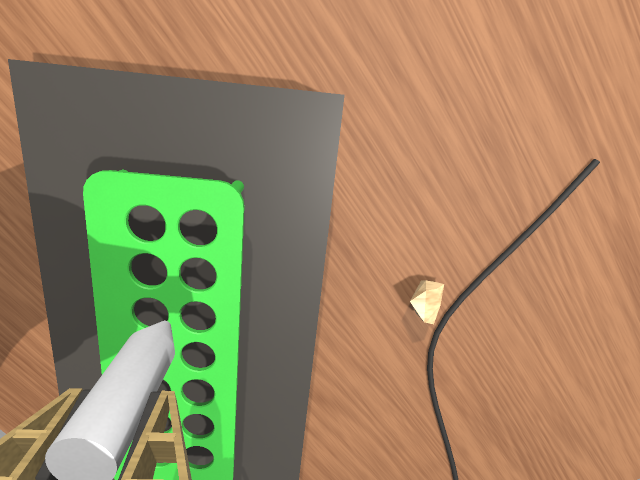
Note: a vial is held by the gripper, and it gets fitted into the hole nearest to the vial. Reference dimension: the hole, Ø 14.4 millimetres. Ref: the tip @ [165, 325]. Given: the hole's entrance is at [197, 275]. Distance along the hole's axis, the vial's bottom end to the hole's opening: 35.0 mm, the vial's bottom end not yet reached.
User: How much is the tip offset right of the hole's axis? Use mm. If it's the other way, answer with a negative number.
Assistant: 0.0

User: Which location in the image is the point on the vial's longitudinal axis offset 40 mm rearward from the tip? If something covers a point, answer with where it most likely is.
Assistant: [96, 439]

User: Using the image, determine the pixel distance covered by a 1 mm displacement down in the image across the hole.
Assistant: 2.4

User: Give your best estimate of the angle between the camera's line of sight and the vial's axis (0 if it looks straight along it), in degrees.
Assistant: 38°

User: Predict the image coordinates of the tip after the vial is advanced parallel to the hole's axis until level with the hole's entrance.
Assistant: [197, 275]
